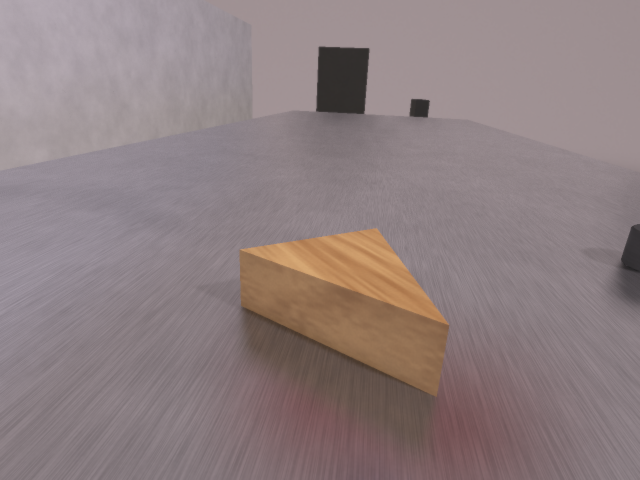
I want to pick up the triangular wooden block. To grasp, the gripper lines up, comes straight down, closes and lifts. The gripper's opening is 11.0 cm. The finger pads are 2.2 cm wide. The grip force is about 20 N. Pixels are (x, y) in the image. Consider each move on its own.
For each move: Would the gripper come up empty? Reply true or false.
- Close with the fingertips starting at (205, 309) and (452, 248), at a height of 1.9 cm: false
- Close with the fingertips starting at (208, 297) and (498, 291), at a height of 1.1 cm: false
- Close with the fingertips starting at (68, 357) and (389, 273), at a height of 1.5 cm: true
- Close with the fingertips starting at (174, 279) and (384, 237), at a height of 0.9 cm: true
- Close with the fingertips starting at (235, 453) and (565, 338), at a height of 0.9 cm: false
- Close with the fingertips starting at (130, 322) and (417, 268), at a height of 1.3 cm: false
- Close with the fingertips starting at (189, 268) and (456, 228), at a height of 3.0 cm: true
